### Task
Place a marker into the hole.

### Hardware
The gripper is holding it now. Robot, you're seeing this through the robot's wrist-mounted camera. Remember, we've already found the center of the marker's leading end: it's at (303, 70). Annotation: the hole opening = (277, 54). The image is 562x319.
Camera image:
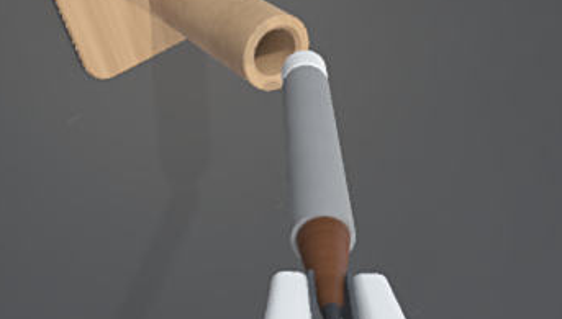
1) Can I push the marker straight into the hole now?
No. Tilt the marker's back end 17° toward the top of the picture and 26° away from the viewer, pivoting on its leading end. Then slide it straight in.
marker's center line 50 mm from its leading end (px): (314, 169)
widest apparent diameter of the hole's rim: 51 px
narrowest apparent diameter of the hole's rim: 38 px
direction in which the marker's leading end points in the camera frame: [0.06, -0.62, 0.78]
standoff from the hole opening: 12 mm
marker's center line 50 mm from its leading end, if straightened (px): (437, 154)
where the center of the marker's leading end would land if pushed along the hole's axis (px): (277, 54)
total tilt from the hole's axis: 31°
